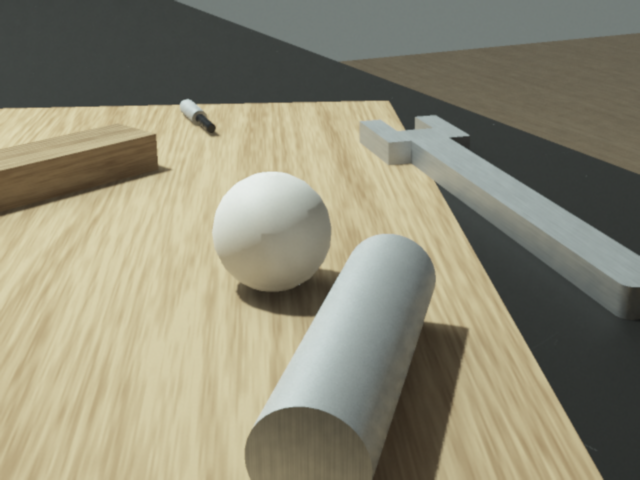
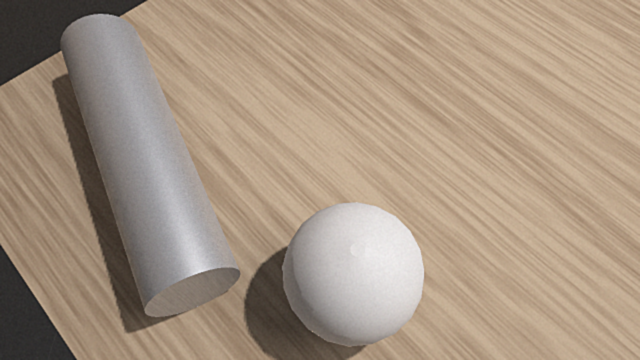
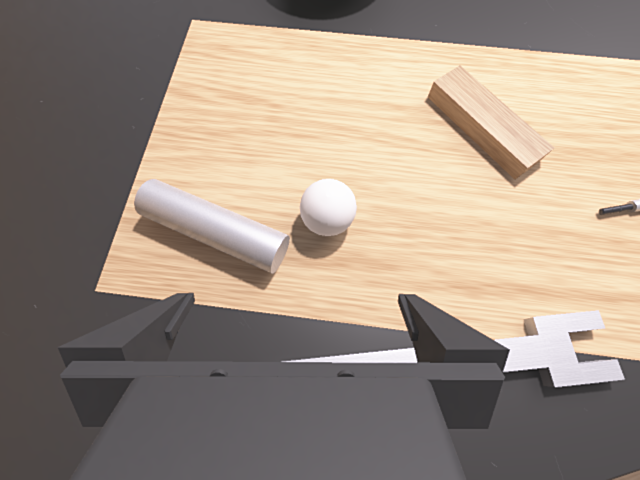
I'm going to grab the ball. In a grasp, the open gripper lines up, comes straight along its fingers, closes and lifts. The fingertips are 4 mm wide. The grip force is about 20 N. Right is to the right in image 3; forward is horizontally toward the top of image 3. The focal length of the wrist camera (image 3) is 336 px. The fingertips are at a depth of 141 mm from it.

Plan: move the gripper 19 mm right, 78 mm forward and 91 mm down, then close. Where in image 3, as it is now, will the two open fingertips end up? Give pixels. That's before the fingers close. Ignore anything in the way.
(275, 216) and (388, 216)

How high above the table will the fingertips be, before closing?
52 mm

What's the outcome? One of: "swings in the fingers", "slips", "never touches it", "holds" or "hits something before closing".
never touches it
